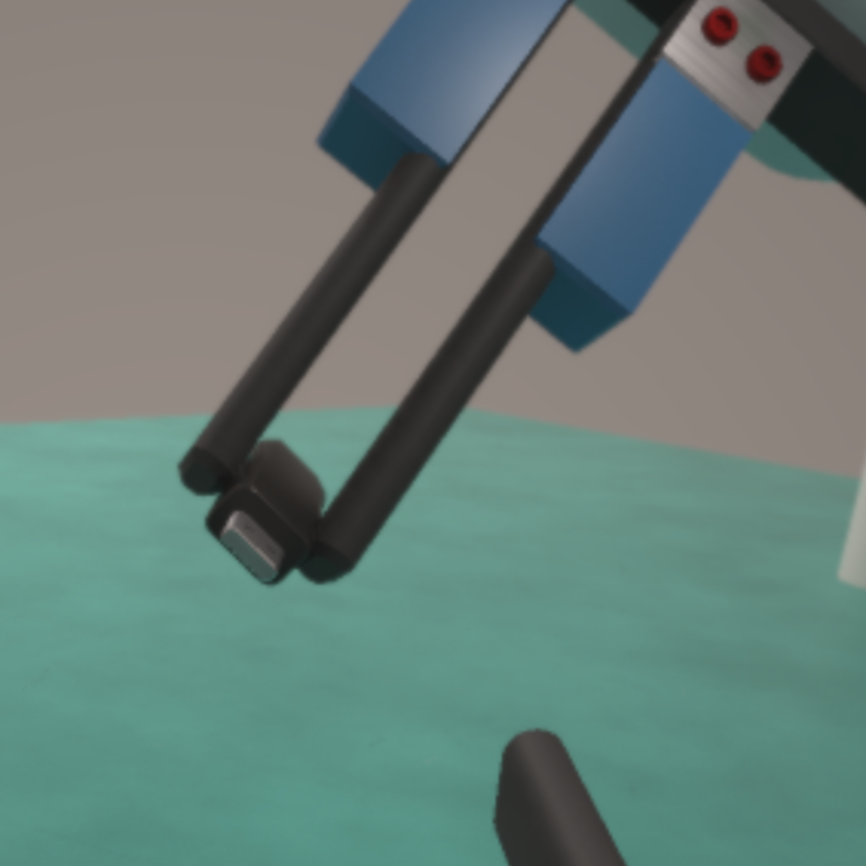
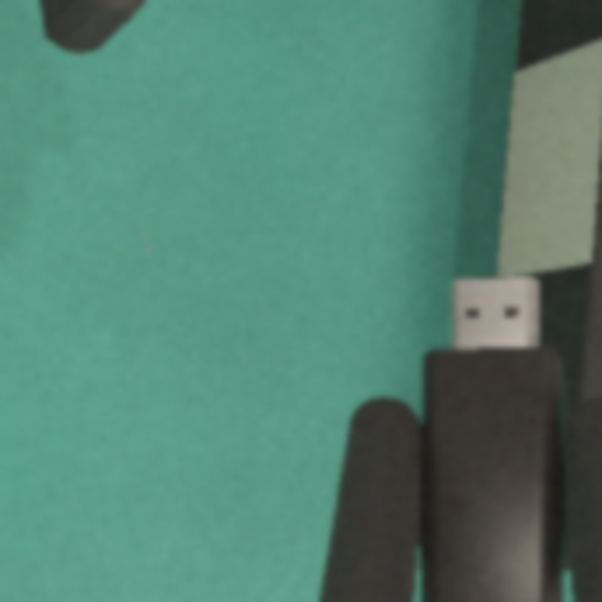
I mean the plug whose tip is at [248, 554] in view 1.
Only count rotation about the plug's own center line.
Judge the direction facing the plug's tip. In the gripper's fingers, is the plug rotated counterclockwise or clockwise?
Clockwise
